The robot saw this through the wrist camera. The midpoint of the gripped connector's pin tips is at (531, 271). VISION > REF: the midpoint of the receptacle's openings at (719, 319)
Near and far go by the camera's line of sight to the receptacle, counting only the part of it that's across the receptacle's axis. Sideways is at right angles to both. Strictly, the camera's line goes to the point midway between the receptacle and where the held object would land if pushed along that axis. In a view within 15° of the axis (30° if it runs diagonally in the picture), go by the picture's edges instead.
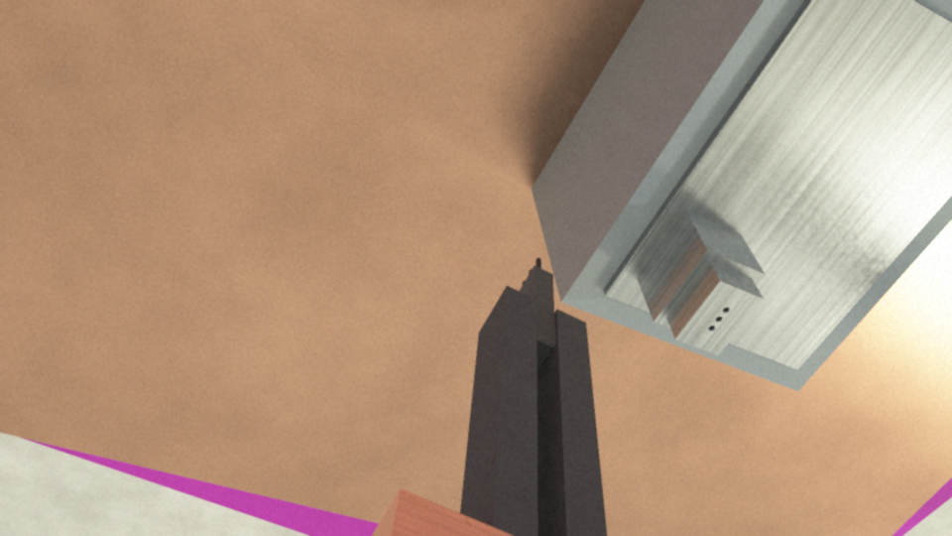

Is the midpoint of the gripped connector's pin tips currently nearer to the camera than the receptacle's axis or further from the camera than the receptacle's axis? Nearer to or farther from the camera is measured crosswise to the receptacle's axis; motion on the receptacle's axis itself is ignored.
Nearer
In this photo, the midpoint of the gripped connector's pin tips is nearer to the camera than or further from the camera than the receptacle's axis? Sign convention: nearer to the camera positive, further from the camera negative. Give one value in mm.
+37.1
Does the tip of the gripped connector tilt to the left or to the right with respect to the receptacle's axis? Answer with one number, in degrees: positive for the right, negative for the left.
+5
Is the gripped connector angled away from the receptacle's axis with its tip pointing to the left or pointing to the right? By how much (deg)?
5° right
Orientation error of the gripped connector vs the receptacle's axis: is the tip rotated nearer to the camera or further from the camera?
Further
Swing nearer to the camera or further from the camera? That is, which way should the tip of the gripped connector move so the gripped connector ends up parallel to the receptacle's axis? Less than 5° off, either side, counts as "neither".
Nearer
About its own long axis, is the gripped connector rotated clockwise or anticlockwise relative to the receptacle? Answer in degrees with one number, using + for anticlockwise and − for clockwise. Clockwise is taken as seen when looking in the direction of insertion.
0
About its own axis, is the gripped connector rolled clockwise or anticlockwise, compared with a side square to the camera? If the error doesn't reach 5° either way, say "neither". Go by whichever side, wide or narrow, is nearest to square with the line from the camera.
Clockwise
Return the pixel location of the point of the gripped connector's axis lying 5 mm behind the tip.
(531, 285)
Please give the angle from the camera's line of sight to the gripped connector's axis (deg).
28
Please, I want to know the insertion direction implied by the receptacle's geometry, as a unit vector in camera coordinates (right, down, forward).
[-0.08, -0.56, 0.82]
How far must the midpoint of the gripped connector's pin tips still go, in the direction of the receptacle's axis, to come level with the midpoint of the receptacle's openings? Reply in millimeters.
13.4 mm
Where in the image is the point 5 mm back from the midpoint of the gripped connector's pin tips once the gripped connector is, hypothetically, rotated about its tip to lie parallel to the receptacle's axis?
(535, 288)
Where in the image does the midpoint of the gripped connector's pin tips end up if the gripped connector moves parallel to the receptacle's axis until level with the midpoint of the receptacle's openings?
(522, 231)
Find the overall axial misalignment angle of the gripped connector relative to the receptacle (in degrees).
10
